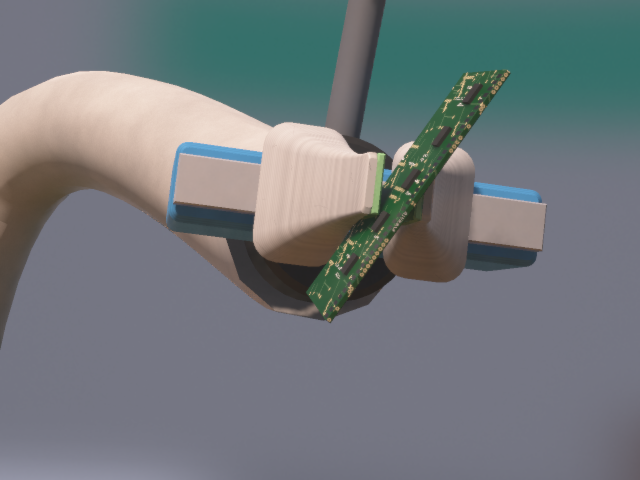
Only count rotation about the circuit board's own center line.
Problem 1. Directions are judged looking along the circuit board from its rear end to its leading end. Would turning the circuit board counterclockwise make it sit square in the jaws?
no

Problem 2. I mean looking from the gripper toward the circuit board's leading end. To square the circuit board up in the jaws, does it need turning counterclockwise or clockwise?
clockwise
